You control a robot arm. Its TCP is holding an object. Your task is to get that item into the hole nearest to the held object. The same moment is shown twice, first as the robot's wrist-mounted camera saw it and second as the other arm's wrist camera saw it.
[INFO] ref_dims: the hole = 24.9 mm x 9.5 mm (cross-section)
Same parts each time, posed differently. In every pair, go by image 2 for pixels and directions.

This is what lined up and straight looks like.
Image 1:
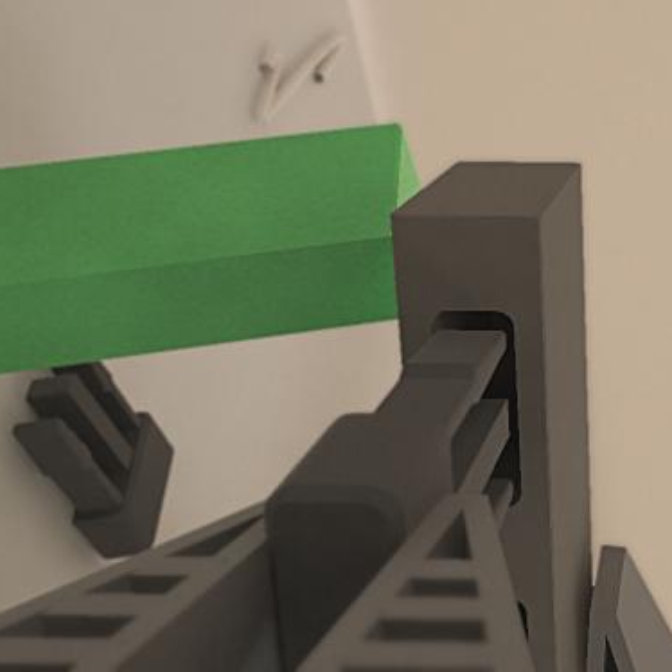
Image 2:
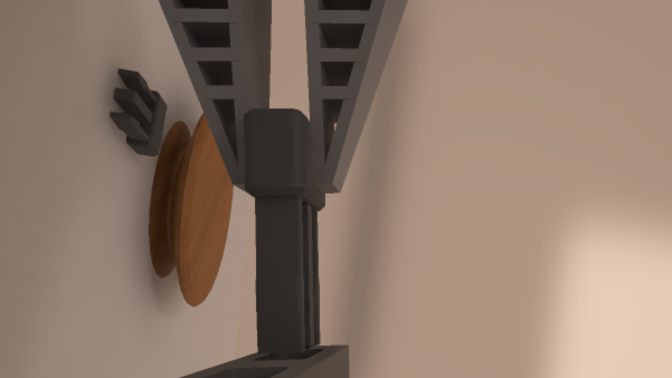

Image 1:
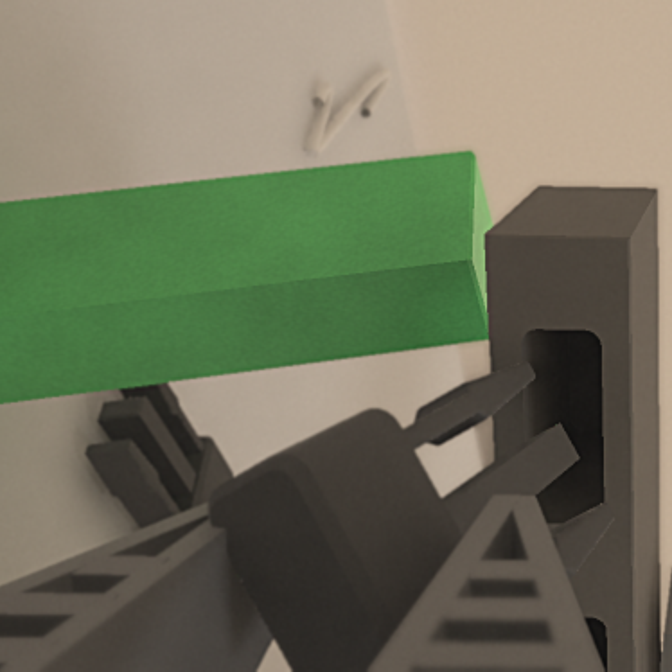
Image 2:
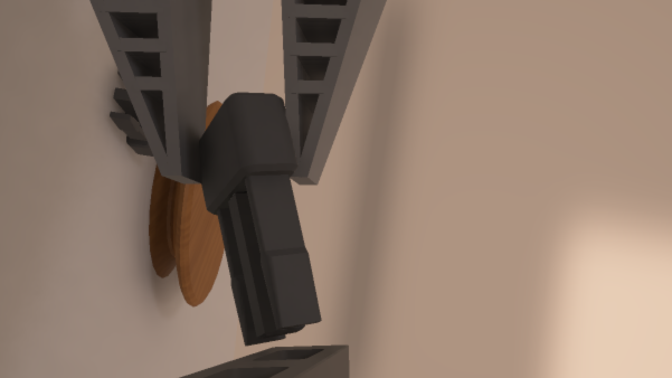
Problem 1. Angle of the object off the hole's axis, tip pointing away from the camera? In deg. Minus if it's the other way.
-8
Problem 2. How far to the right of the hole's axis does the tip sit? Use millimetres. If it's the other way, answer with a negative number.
-1.7
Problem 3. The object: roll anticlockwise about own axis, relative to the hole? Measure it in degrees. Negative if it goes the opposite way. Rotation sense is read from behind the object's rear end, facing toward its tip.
+32
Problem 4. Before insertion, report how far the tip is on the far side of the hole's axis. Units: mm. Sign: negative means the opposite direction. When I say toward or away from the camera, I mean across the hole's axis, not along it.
-1.1
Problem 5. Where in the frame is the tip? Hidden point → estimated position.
x=281, y=334

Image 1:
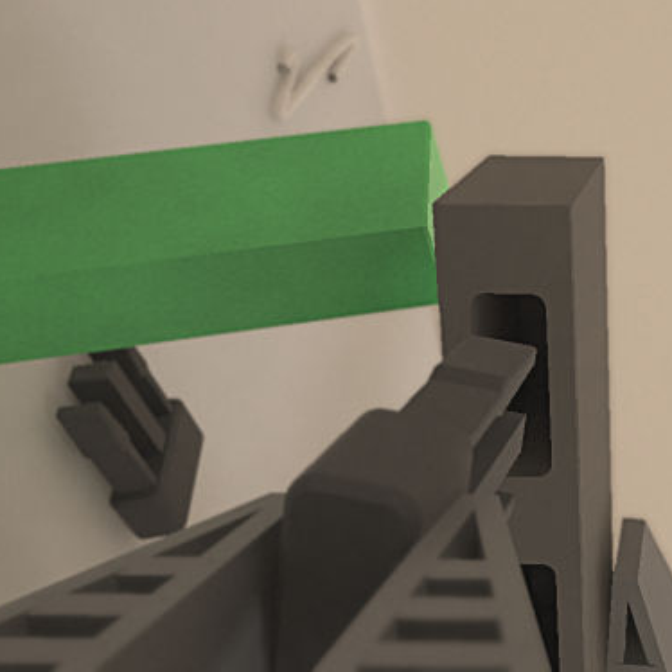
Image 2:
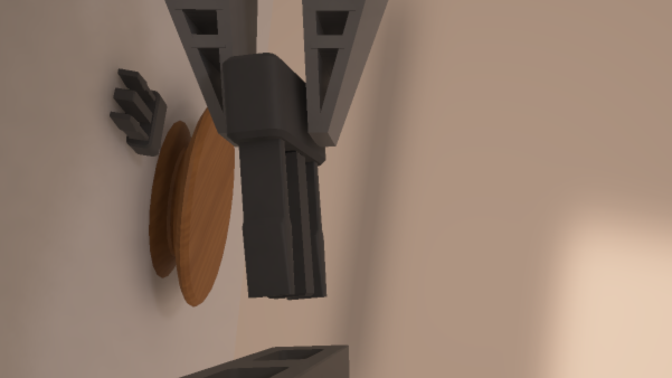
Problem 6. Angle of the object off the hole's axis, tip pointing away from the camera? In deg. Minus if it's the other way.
-3
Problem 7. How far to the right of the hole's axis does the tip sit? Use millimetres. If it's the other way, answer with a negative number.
0.0
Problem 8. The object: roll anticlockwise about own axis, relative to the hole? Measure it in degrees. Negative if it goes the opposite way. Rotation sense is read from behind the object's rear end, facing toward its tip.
-10
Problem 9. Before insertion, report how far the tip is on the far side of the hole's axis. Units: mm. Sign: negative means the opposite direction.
+0.1
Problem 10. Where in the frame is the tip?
x=290, y=297

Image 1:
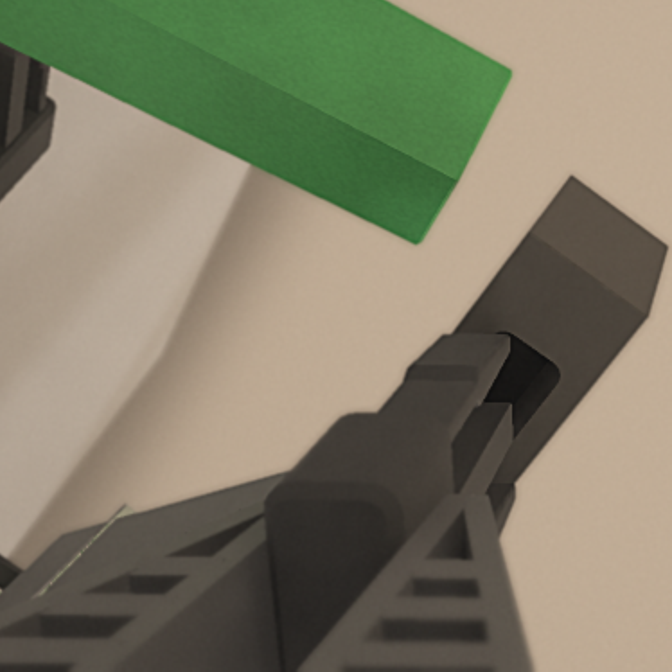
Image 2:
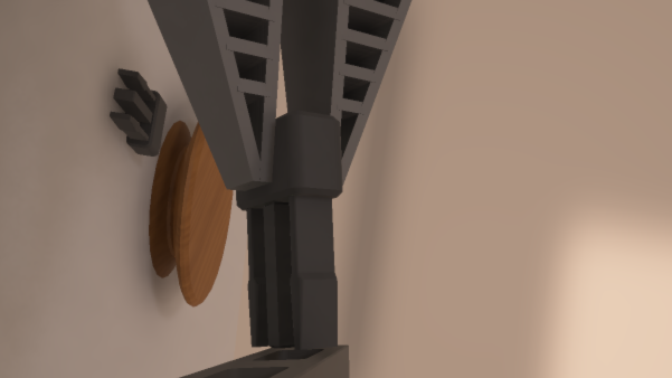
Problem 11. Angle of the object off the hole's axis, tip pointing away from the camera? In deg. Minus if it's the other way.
0
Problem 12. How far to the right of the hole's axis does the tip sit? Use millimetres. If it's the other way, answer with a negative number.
+0.3
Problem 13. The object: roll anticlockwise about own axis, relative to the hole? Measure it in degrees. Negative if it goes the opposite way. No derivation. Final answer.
+37
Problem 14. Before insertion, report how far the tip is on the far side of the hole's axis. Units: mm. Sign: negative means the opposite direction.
+2.0
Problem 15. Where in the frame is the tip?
x=293, y=346

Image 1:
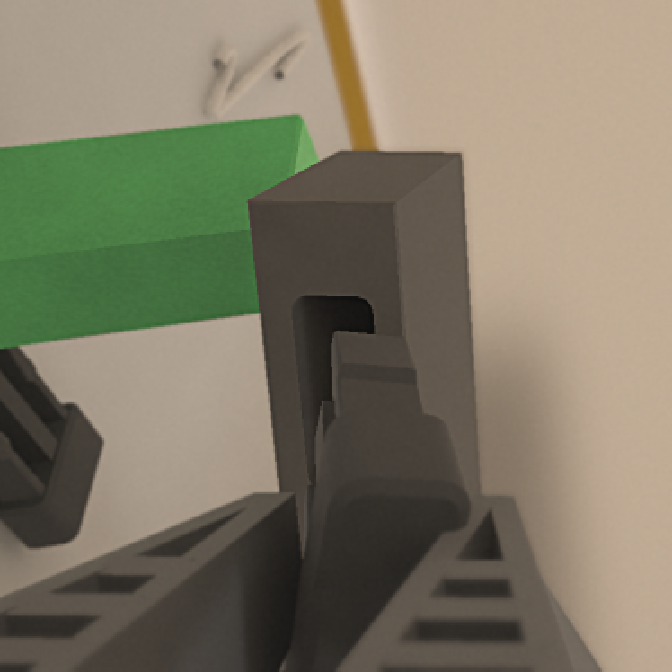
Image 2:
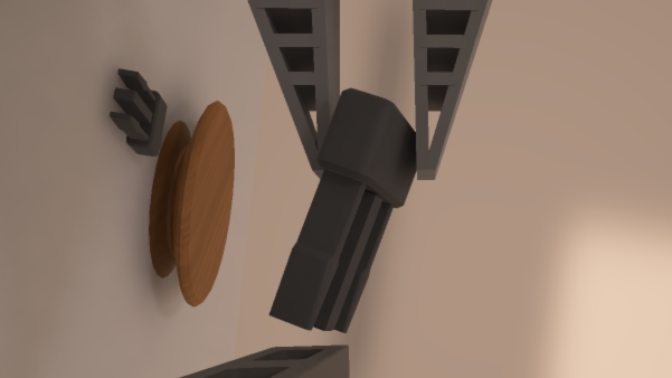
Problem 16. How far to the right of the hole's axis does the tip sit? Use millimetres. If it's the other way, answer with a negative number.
+3.6
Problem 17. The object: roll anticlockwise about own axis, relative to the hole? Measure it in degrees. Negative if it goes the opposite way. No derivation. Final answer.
-14
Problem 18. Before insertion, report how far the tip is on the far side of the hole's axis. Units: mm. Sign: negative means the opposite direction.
-1.2
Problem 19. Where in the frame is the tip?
x=310, y=324
